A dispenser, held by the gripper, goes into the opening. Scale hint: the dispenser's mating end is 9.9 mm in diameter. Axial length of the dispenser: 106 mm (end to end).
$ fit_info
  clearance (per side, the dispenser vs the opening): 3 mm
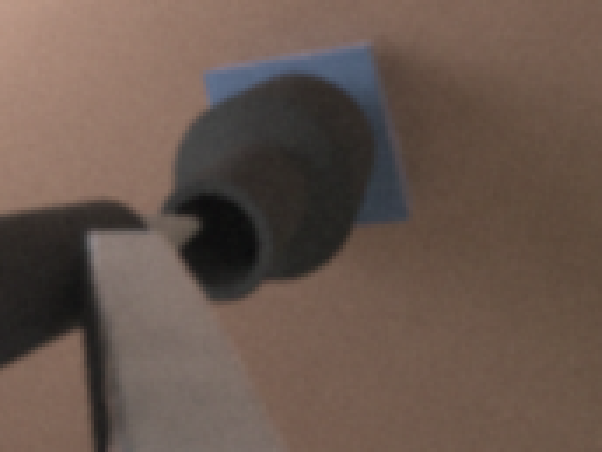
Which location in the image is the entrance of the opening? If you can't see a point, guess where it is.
(213, 240)

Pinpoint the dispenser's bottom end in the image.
(193, 224)

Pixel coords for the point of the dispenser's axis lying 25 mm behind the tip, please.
(154, 237)

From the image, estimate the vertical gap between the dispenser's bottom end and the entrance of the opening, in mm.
13.3

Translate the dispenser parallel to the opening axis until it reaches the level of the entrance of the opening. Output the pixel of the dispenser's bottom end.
(209, 209)

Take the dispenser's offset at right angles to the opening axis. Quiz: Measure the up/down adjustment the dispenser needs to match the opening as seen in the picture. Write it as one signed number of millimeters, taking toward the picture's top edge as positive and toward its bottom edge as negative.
-5.1 mm

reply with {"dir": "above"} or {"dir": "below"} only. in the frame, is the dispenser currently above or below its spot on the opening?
{"dir": "above"}

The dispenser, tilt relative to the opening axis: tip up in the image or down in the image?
down

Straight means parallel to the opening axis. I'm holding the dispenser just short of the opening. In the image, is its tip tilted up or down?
Down
